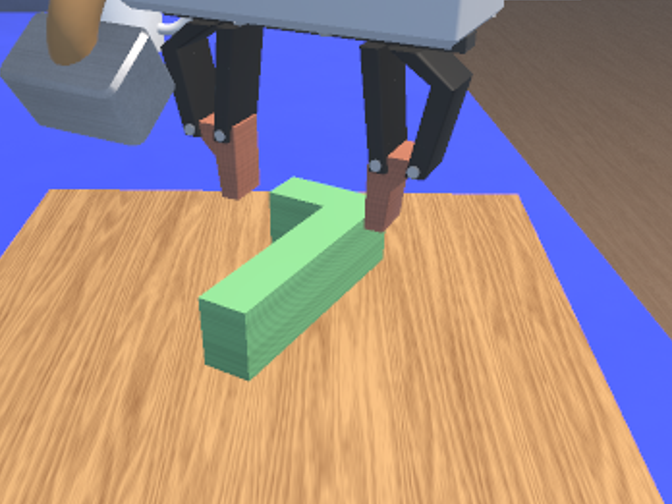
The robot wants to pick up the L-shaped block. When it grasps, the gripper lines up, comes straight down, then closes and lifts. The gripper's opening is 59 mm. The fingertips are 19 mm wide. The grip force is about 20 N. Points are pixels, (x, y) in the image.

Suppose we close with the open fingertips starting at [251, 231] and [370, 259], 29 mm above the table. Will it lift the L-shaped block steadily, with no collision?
Yes
